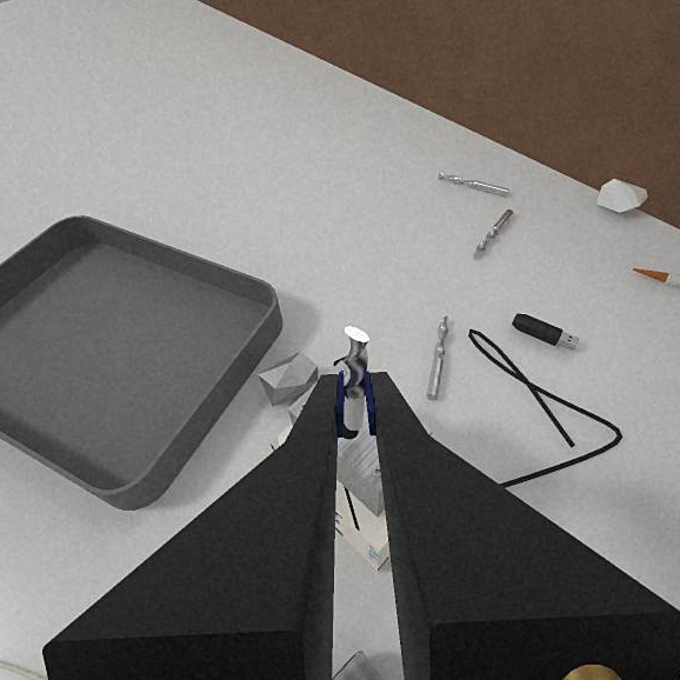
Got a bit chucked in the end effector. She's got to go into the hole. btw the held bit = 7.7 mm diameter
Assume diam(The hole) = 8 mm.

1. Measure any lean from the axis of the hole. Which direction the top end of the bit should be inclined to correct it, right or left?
It should be inclined to the left.
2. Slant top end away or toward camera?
away
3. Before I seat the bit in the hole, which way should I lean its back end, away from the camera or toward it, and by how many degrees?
Away from the camera, by 5 degrees.
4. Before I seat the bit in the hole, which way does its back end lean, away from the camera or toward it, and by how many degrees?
Toward the camera, by 5 degrees.
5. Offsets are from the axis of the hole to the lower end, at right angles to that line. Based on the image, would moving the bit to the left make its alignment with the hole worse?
No
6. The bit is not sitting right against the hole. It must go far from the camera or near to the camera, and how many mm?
Far from the camera, by 2.7 mm.
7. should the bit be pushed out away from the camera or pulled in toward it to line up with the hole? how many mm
pushed out away from the camera, 2.7 mm
